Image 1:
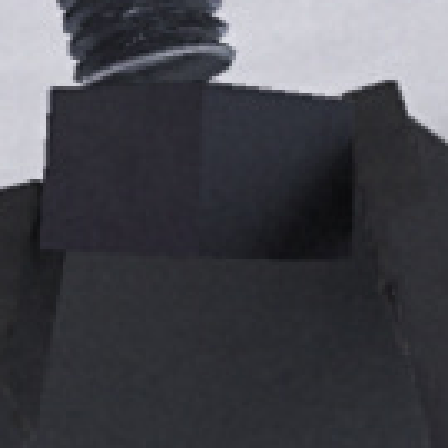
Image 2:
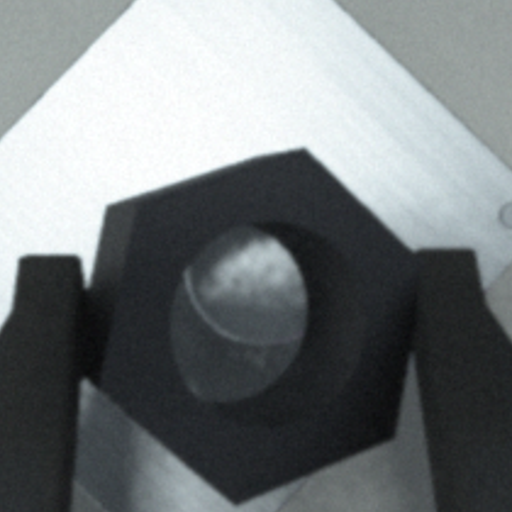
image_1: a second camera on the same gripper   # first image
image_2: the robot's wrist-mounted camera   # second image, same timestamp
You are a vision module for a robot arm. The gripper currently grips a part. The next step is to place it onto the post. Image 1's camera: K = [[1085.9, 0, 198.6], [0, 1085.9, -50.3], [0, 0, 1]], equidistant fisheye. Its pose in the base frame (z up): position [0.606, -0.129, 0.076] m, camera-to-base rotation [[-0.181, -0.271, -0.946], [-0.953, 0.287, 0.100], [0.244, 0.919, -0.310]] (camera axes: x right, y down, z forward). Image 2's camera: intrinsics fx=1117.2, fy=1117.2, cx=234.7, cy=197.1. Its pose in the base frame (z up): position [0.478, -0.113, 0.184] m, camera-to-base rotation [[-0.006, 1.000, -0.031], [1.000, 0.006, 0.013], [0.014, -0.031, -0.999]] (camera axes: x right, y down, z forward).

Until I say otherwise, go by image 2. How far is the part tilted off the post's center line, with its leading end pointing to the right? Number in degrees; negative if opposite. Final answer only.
-16.6

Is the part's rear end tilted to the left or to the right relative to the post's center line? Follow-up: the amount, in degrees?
16.6° right

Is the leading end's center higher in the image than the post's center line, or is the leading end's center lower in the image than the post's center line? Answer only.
Lower

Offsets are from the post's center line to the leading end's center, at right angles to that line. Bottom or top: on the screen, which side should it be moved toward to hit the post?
top

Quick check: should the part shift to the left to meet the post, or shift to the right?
It should shift to the right.

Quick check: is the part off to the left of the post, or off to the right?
It's off to the left.
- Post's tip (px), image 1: [158, 81]
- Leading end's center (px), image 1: [200, 105]
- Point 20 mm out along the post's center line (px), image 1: [199, 245]
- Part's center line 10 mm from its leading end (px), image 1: [197, 193]
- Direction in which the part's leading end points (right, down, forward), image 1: [0.04, -0.96, 0.27]
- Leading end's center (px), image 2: [222, 311]
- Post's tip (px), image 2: [263, 266]
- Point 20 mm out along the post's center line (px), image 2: [271, 272]
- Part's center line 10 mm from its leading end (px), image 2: [249, 318]
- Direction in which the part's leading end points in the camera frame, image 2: [-0.30, 0.02, 0.95]
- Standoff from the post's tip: 5.0 mm
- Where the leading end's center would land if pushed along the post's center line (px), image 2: [222, 308]
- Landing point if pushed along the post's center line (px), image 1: [189, 63]
